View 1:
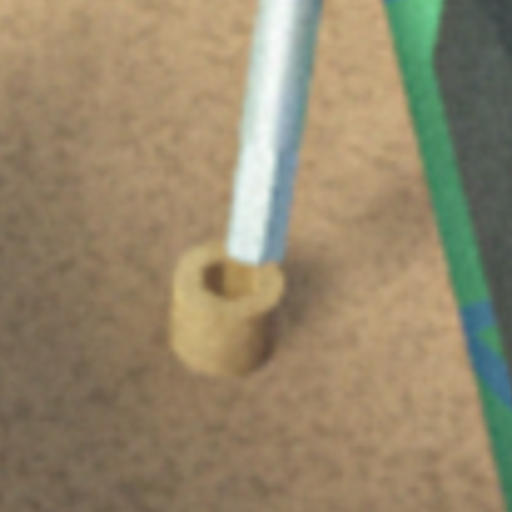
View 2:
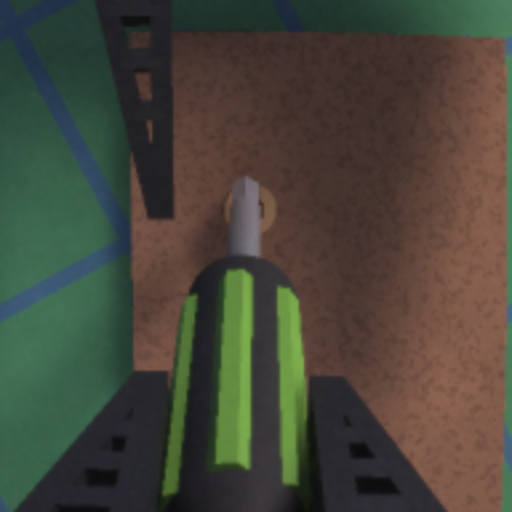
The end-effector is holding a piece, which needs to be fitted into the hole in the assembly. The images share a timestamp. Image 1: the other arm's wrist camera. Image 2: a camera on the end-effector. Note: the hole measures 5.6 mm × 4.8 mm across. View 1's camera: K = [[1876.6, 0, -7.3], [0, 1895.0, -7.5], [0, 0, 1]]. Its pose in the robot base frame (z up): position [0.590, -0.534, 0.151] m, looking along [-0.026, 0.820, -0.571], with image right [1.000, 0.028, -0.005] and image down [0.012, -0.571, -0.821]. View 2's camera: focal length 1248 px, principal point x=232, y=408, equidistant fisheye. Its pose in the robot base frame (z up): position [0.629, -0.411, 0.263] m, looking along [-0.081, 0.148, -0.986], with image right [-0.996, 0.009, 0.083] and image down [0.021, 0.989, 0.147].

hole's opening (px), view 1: x=228, y=279
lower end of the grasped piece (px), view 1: x=254, y=255
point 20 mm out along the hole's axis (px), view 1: x=245, y=97
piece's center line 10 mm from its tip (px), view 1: x=270, y=141
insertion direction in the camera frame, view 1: [0.00, 0.82, 0.57]
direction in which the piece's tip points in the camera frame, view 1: [-0.11, 0.97, 0.22]
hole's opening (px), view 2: x=250, y=209
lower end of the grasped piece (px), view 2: x=245, y=189
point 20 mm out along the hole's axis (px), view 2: x=262, y=208
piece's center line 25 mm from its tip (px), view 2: x=243, y=243
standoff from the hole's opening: 6.1 mm
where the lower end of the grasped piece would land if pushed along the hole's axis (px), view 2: x=242, y=189
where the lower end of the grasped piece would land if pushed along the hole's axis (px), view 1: x=249, y=308
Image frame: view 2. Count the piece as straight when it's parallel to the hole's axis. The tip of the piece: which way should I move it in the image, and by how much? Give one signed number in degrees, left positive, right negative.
6°
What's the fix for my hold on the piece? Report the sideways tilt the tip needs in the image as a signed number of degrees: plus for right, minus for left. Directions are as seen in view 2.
-6°
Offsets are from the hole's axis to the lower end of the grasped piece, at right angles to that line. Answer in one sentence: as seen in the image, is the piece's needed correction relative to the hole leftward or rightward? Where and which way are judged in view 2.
Its needed correction is rightward.
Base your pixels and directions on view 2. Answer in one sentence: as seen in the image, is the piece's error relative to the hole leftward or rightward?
Its error is leftward.
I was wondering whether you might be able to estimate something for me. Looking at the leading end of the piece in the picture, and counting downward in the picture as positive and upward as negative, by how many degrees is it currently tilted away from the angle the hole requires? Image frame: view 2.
-22°
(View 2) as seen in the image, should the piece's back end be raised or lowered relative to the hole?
it should be raised.
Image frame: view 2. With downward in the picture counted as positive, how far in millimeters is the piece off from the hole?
-3.6 mm
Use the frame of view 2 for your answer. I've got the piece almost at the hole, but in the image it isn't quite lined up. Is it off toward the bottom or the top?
top
